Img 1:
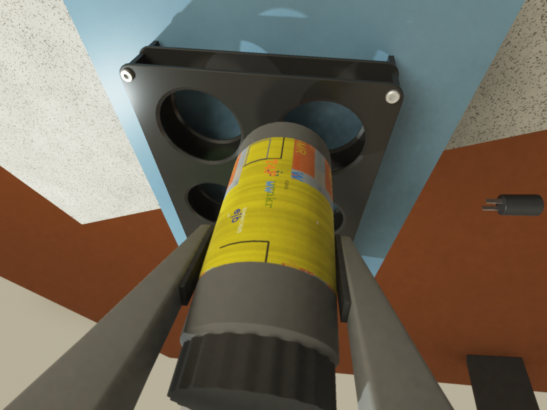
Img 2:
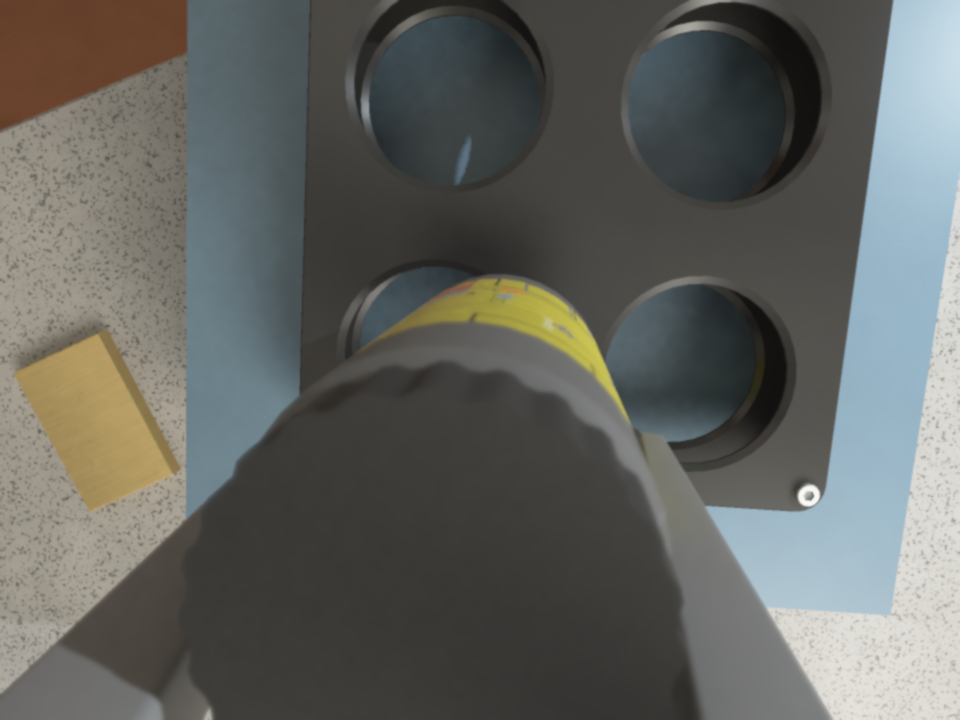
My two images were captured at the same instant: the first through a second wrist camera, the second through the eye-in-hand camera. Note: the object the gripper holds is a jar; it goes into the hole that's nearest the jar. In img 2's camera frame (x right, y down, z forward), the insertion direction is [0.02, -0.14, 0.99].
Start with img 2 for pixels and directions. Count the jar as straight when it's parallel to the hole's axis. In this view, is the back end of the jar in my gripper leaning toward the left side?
Yes

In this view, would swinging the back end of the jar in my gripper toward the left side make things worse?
Yes

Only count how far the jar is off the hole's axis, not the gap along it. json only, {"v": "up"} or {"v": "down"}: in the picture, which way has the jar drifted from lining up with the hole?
{"v": "down"}

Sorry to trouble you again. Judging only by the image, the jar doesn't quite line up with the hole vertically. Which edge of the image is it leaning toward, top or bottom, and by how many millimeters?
Bottom, 1 mm

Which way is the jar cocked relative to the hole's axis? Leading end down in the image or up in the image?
Up

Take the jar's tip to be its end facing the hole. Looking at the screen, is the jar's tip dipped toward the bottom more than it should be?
No

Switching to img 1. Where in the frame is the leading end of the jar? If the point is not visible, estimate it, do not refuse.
(284, 160)

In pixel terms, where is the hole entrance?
(319, 142)

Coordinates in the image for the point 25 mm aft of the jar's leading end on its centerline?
(280, 193)

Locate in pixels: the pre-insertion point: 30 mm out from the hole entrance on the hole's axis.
(315, 179)

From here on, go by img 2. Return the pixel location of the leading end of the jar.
(499, 372)

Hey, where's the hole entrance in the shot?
(434, 359)

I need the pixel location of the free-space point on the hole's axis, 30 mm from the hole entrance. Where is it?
(424, 377)

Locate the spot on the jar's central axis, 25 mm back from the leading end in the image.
(492, 398)

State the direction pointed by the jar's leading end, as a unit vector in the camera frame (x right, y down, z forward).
[0.09, -0.19, 0.98]

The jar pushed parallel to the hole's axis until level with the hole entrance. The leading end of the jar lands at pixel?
(498, 361)

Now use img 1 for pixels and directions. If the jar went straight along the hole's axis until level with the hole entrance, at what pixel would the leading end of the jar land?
(289, 139)

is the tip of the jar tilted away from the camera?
yes

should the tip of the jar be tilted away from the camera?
no

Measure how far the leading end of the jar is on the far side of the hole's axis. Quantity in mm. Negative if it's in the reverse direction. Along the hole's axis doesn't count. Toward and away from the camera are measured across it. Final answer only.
2

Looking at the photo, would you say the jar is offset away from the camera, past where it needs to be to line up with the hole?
Yes
